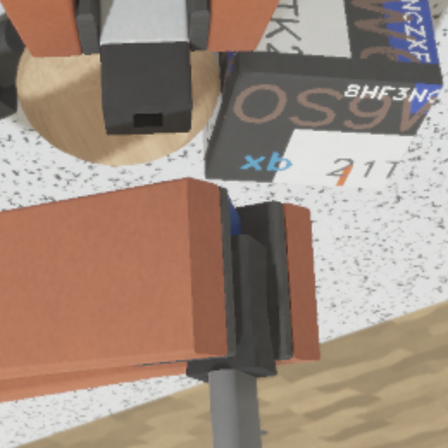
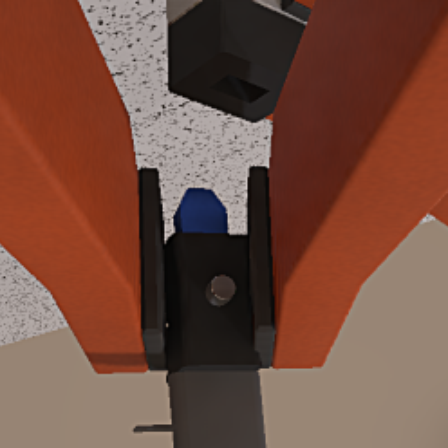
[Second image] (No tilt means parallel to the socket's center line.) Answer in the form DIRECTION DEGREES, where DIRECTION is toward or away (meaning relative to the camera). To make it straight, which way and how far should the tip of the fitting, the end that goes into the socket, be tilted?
away 4

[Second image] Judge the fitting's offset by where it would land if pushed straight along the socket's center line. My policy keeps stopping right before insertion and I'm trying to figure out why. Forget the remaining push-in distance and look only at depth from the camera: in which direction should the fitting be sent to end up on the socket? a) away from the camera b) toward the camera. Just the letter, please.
b

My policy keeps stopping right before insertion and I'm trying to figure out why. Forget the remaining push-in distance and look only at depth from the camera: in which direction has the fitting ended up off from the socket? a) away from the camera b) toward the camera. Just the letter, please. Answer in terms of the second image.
a

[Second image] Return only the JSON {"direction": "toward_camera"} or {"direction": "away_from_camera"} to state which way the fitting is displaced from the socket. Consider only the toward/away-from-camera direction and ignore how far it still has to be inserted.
{"direction": "away_from_camera"}

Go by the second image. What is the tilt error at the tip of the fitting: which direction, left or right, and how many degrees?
Left, 3°

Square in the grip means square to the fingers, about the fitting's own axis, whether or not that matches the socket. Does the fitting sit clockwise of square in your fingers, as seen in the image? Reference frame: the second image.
Yes

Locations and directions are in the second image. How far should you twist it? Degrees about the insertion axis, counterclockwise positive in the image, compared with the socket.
-20

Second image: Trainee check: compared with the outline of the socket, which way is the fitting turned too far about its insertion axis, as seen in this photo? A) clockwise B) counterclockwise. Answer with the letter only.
B

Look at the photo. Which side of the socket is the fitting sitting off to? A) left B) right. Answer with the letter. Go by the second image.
A

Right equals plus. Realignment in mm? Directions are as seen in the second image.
5.5 mm

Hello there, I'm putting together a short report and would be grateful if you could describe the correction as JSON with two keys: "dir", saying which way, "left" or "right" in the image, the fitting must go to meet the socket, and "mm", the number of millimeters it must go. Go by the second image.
{"dir": "right", "mm": 5.5}
